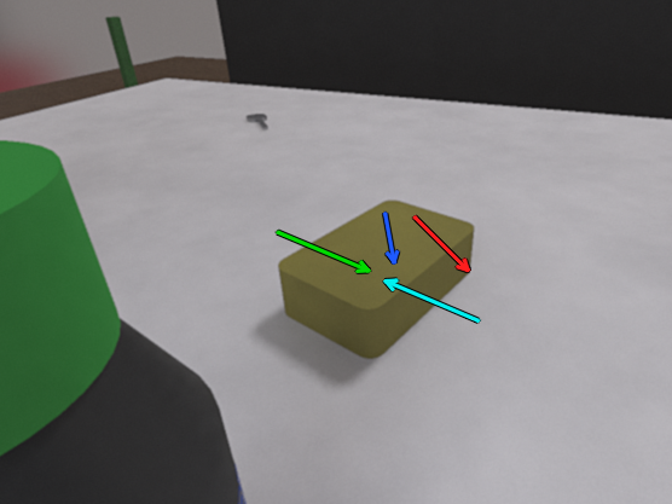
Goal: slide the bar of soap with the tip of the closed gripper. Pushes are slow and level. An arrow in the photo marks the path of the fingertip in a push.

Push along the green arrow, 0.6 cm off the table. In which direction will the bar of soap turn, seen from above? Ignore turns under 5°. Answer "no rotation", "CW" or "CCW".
no rotation
